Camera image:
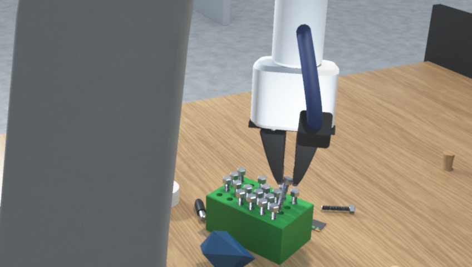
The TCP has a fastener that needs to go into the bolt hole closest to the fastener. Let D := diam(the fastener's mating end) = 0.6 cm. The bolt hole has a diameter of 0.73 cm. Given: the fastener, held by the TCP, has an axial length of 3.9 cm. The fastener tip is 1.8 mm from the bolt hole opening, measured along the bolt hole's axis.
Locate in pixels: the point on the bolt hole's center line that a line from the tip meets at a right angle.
[280, 211]

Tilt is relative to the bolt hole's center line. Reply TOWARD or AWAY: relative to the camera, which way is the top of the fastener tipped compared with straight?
AWAY

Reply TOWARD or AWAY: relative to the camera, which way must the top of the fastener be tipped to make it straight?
TOWARD

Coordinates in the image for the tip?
[277, 211]

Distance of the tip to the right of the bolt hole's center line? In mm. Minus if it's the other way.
-3

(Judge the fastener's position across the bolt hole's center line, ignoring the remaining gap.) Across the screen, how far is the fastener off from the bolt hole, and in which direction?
3 mm to the left

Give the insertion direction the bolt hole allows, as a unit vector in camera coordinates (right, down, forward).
[-0.02, 0.90, 0.43]

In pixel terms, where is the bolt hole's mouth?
[280, 212]

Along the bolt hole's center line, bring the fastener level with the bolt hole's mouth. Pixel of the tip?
[277, 212]

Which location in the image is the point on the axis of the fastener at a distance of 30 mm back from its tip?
[286, 186]

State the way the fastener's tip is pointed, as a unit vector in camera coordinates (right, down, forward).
[-0.27, 0.91, 0.30]
